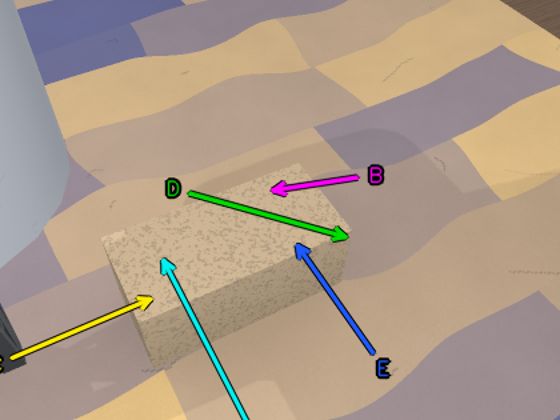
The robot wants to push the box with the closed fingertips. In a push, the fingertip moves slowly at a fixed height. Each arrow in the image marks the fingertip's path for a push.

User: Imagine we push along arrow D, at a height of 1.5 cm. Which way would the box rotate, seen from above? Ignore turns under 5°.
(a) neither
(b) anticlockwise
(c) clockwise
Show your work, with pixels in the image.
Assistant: The push goes from [190, 193] to [345, 236].
In the image, it goes mostly right.
The center of mass is at [229, 261].
The push's line passes above the center of mass.
Pushing right, above the center of mass, turns it clockwise.
Answer: c
